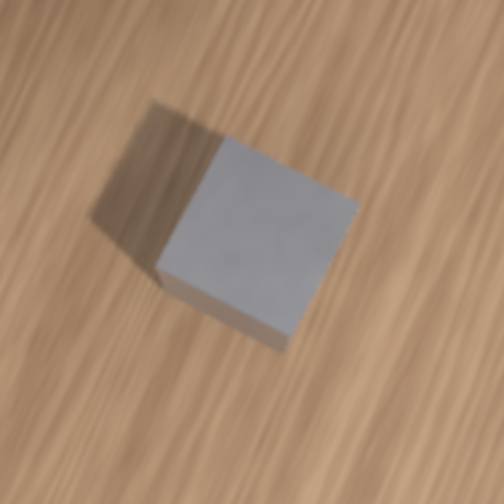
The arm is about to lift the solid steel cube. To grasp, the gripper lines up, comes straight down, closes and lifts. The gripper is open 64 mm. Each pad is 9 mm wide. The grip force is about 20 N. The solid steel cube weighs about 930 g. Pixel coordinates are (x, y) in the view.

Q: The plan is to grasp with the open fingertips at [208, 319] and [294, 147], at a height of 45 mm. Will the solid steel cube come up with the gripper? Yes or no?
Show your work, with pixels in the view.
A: Way in: clear.
The fingers overlap it by 4 mm from their tips.
Width at the pads: 48 mm
Once gripped, the pads press on it head-on.
Weight: about 930 g
Center of mass: [256, 251], 3 mm horizontally from the middle of where it's gripped
The pads can hold that.
Answer: Yes
